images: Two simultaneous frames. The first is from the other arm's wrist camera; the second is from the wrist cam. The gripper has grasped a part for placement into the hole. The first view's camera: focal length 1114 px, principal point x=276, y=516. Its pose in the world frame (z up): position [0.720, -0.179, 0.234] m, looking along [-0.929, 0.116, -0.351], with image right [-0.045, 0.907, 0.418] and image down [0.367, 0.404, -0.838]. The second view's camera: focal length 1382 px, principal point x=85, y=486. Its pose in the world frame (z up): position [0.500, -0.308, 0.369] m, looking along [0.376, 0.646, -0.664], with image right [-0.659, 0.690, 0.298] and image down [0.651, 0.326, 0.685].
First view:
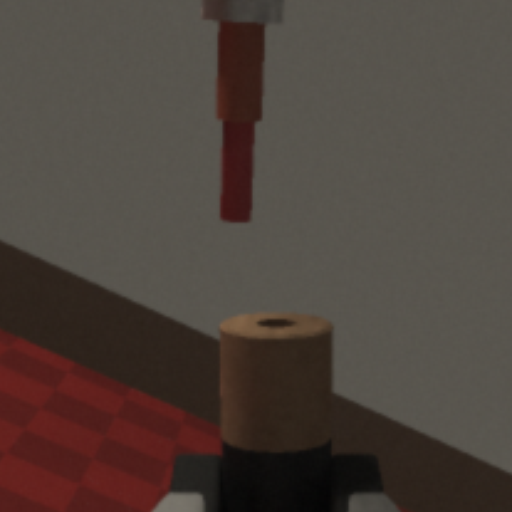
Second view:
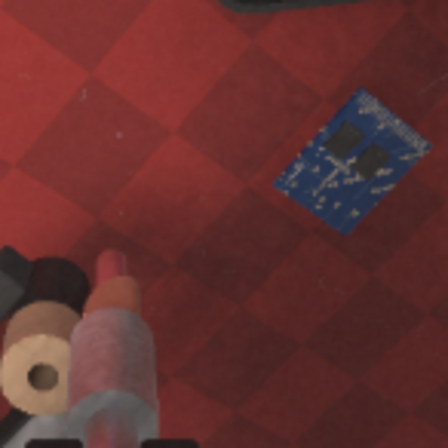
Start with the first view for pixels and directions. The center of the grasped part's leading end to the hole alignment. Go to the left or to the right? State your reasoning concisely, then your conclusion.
Leading end at x=235, y=219, hole at x=276, y=323
Gap along the axis ≈ 10.0 mm
Pushed straight in, it lands at x=236, y=288
Its miss has a component of 39.3 px to the left
Scale that way ≈ 7.21 px/mm
Offset = 39.3 / 7.21 = 5.5 mm
=> right

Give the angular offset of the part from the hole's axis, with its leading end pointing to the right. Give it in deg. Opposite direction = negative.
-3

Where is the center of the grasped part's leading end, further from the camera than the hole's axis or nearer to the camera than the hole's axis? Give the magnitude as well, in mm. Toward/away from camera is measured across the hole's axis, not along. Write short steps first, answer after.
The first view: leading end at x=235, y=219, hole at x=276, y=323
The second view: leading end at x=111, y=263, hole at x=43, y=377
Let g be the gap along the axis, d the offset away from the first view's camera, and s the offset to the right in the first view
s ≈ -5.5 mm
In the first view it looks 14.8 mm out along the axis: 0.98 g + 0.2 d = 14.8
In the second view it looks -18.0 mm out along the axis: 0.42 g - 0.78 d + 0.47 s = -18.0
Solving: g = 10.0 mm, d = 25.1 mm
=> 25.1 mm further
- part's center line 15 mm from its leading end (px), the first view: x=239, y=111
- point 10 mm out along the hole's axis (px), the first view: x=276, y=243
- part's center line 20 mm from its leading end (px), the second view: x=111, y=323
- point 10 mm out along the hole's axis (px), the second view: x=40, y=403
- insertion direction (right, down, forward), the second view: [0.02, -0.49, 0.87]
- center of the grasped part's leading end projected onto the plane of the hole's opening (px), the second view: x=112, y=241

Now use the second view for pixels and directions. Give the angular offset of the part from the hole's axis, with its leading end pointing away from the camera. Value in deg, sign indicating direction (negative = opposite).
-4

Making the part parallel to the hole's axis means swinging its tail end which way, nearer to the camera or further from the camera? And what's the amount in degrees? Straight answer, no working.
4° nearer
